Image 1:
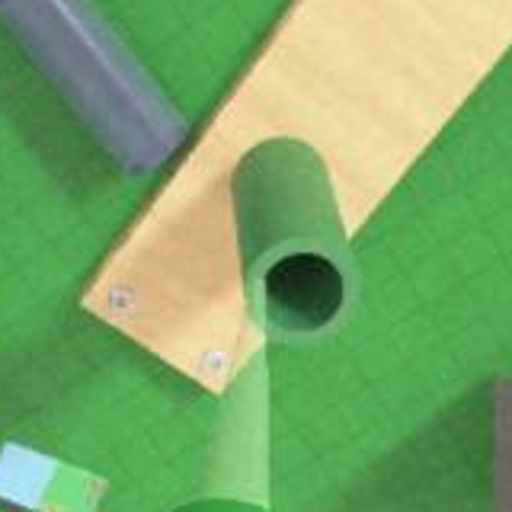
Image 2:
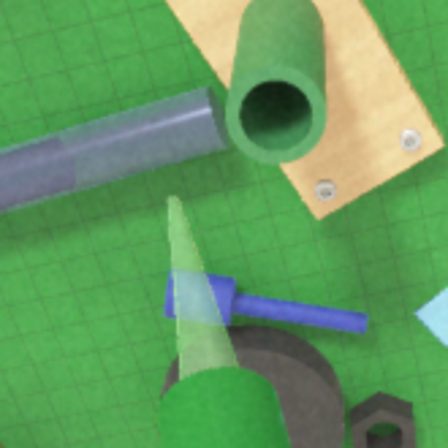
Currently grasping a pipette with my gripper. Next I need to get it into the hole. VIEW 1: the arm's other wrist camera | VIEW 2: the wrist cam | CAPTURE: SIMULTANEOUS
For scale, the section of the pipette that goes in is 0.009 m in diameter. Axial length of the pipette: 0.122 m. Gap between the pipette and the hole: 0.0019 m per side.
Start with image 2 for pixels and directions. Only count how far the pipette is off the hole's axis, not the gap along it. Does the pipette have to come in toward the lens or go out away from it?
in

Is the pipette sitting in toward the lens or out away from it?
out

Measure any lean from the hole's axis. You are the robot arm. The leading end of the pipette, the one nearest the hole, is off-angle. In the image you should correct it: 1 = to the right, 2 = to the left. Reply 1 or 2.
1

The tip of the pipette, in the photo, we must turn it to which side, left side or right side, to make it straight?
right

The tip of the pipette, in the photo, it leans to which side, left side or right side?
left

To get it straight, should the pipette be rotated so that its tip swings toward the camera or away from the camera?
Away from the camera

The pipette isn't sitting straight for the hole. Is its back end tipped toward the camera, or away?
Away

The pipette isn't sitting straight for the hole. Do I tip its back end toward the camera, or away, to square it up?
Toward

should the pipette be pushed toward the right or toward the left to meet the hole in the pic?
toward the right

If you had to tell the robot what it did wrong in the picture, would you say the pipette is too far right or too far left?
I'd say it's too far left.
